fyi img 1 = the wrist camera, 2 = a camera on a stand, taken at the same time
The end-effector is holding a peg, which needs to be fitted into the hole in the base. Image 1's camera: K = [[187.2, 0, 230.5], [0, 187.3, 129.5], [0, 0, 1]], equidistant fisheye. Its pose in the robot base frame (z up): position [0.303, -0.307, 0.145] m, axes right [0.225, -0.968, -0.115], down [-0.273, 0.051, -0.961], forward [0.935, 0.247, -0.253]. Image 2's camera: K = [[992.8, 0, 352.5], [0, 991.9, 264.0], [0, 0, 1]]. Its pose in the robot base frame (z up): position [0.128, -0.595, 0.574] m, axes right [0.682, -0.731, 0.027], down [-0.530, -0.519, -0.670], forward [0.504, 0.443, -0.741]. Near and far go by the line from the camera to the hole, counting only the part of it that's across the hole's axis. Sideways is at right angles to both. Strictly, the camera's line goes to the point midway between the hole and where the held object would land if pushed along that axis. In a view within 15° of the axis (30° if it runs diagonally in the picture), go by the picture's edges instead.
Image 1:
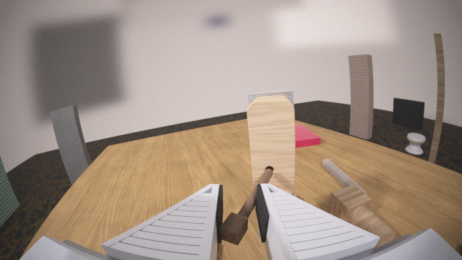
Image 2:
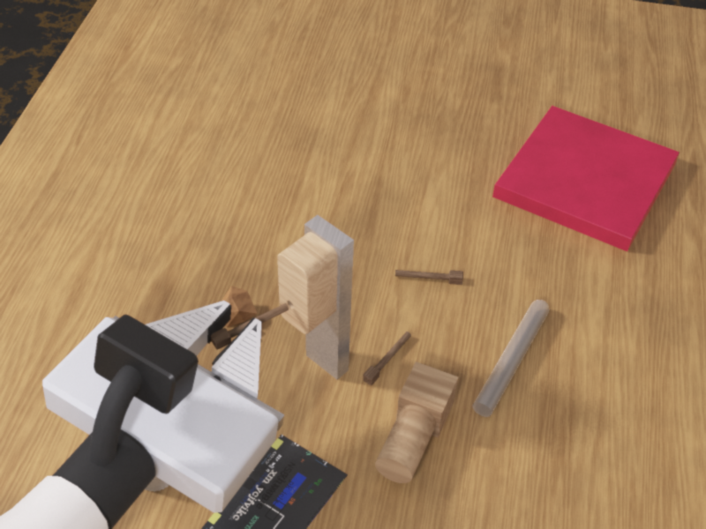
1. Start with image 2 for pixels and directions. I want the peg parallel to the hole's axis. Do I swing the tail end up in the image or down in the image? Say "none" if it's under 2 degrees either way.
down
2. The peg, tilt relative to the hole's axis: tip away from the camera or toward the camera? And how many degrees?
toward, 9 degrees
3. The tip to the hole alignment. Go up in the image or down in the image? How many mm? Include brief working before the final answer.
Tip at (286, 306), hole at (290, 304)
Gap along the axis ≈ 3.1 mm
Pushed straight in, it lands at (290, 304)
Its miss has a component of 0.2 px up in the image
Scale that way ≈ 1.58 px/mm
Offset = 0.2 / 1.58 = 0.1 mm
Answer: down, 0.1 mm
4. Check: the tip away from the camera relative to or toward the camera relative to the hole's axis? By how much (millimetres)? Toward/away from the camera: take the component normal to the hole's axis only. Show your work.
Image 2: tip at (286, 306), hole at (290, 304)
Image 1: tip at (269, 172), hole at (269, 170)
Let g be the gap along the axis, d the offset away from image 2's camera, and s the offset downward in image 2
s ≈ -0.1 mm
In image 2 it looks 2.7 mm out along the axis: 0.9 g + 0.44 d = 2.7
In image 1 it looks 1.3 mm out along the axis: 0.47 g + 0.8 d + 0.37 s = 1.3
Solving: g = 3.1 mm, d = -0.1 mm
Answer: toward, 0.1 mm
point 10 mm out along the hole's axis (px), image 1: (268, 178)
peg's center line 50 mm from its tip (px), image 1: (230, 234)
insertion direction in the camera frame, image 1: [0.22, -0.27, 0.94]
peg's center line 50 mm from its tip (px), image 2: (216, 341)
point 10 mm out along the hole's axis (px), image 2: (278, 313)
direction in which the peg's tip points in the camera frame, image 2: [0.84, -0.41, 0.36]
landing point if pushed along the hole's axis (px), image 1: (269, 170)
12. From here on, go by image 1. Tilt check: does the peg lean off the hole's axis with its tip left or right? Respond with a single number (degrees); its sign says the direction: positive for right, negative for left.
+14
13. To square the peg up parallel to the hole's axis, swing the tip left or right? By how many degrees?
left, 14 degrees
